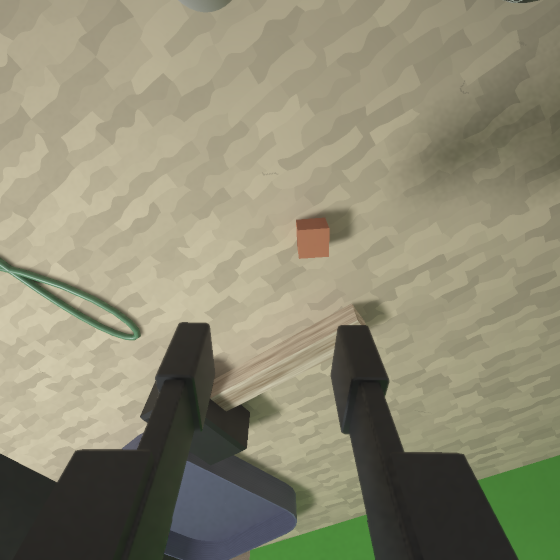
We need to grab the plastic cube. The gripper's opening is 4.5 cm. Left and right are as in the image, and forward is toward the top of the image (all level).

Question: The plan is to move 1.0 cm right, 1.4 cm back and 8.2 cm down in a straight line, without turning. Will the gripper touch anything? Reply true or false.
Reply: false
